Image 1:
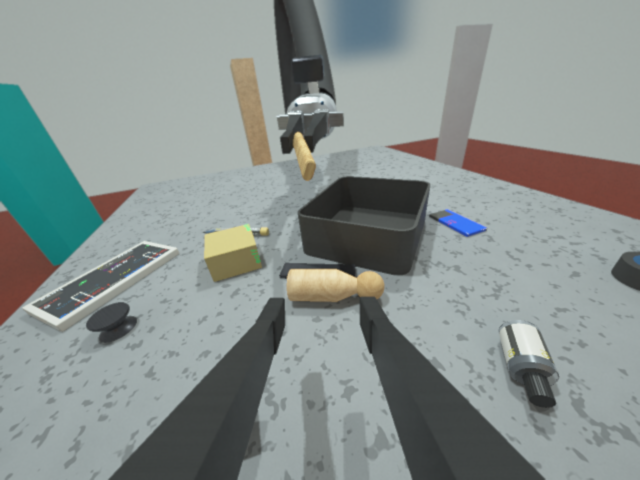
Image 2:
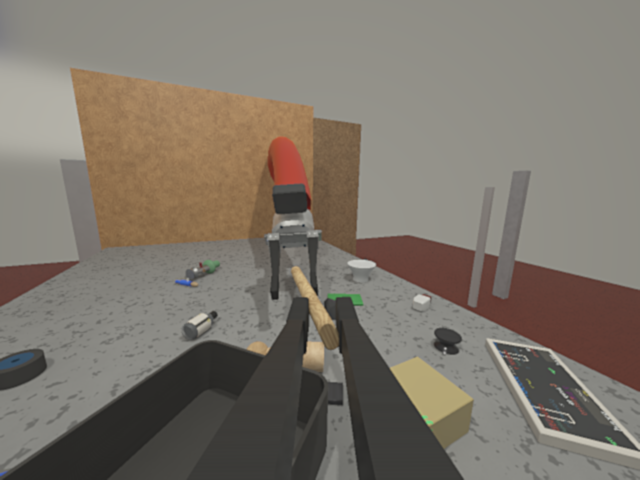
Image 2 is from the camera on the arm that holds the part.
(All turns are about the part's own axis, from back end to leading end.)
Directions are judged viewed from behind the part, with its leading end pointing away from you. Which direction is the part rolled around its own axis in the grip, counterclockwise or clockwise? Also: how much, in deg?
Counterclockwise, 22 degrees
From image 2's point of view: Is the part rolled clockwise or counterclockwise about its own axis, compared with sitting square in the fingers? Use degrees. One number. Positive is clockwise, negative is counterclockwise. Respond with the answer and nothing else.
-22
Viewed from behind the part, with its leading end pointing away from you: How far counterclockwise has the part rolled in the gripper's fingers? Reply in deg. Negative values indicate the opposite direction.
22
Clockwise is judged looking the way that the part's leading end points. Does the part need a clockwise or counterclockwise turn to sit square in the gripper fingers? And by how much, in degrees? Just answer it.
Clockwise, 22 degrees
